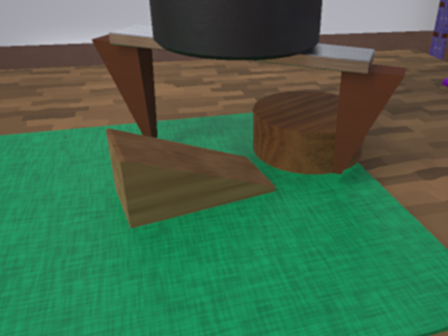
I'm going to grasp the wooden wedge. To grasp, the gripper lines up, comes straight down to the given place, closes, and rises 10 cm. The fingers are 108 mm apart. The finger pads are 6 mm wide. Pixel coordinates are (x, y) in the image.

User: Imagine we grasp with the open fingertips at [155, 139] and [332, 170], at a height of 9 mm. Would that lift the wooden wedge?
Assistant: No.
